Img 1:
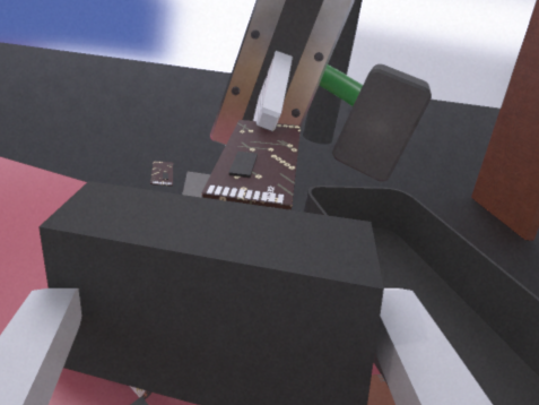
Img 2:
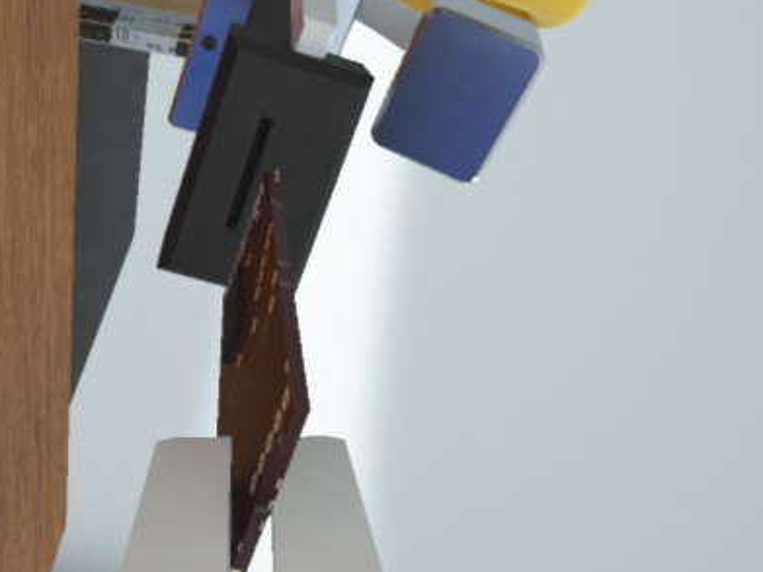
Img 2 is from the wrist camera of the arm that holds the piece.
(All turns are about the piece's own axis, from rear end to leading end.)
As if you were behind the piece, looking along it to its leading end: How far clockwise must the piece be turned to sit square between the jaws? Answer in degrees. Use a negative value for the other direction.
-18
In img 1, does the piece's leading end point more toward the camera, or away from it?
Toward
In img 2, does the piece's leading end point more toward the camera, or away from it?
Away
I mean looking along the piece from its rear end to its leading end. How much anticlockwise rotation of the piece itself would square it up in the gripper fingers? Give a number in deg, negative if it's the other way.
18
